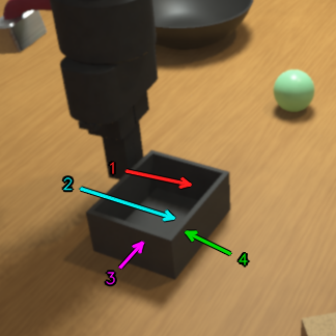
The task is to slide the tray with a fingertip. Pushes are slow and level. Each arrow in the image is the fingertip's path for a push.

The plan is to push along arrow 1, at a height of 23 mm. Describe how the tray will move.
It slides, and turns clockwise by about 35° (seen from above).
